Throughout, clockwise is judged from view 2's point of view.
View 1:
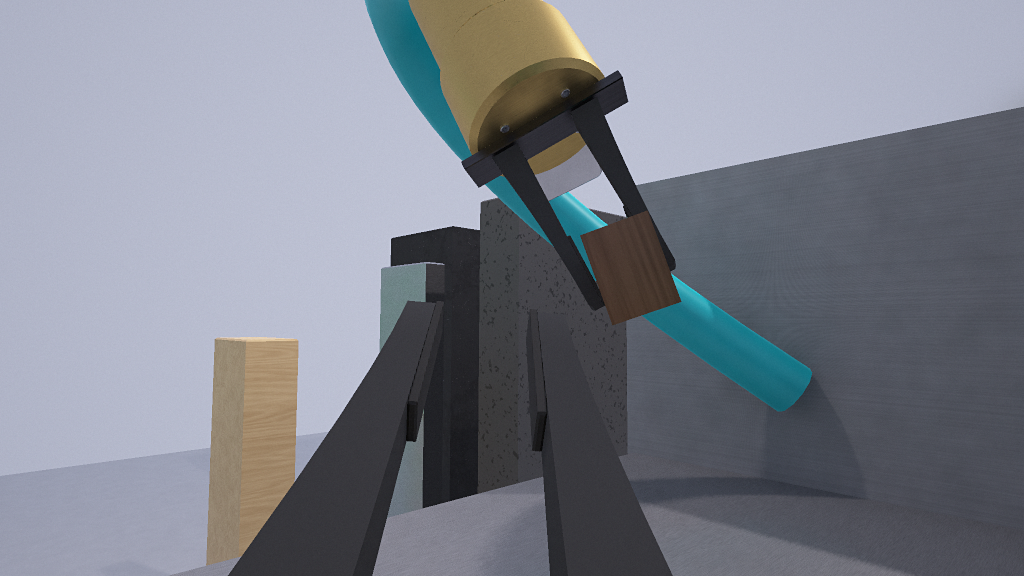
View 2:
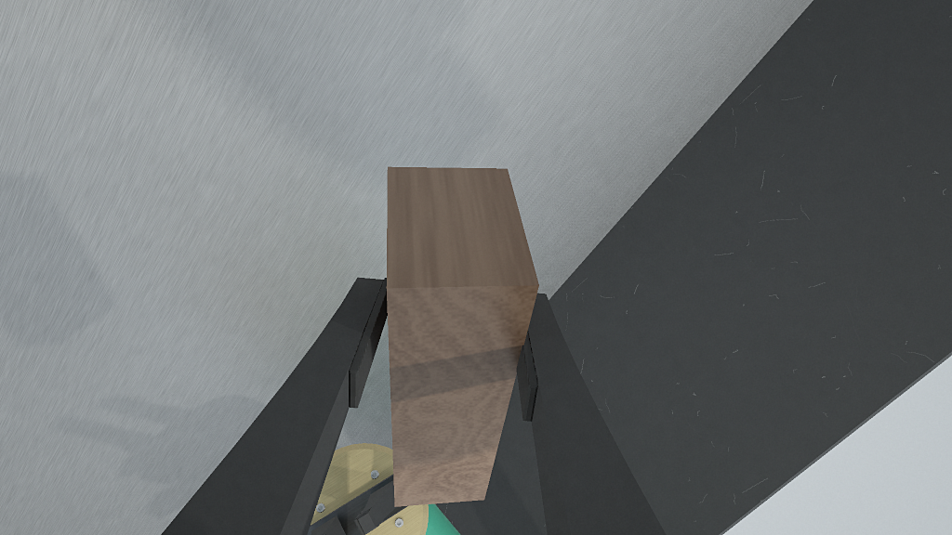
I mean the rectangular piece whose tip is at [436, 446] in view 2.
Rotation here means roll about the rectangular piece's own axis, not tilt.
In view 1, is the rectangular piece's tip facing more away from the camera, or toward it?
Toward
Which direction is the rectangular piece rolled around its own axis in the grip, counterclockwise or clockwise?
Counterclockwise
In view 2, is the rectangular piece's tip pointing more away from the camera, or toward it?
Away
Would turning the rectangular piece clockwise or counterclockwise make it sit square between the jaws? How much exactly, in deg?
Clockwise, 8 deg
